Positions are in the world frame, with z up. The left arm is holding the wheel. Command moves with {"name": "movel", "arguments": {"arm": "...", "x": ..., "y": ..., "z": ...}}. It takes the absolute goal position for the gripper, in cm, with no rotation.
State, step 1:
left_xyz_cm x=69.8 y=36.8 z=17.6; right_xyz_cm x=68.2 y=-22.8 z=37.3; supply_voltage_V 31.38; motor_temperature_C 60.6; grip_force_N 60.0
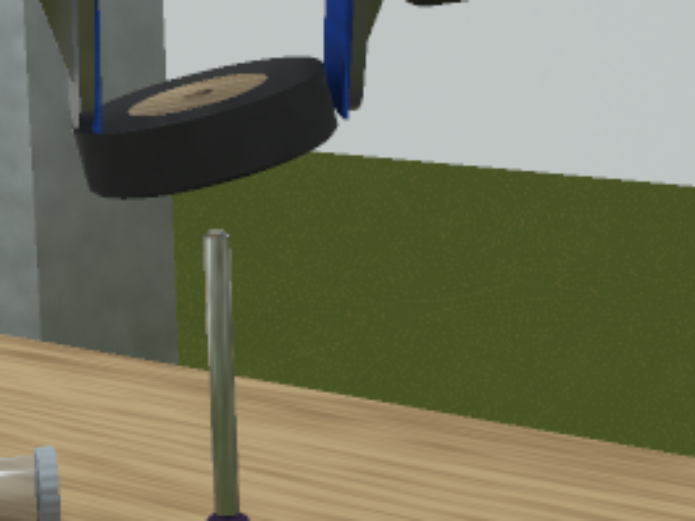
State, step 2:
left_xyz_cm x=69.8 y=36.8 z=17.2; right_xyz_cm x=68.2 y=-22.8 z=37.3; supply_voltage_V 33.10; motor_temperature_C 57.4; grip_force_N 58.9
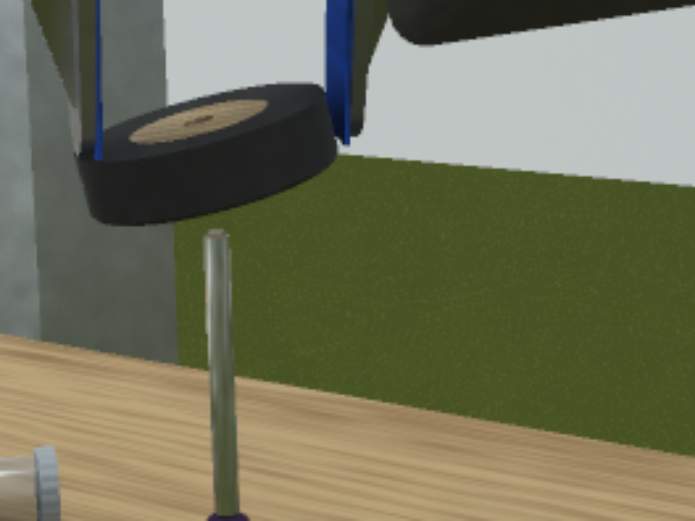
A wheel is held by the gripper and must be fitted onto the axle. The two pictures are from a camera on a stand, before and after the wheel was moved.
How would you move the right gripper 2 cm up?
{"name": "movel", "arguments": {"arm": "right", "x": 68.2, "y": -22.8, "z": 39.3}}
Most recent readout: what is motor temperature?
57.4 C
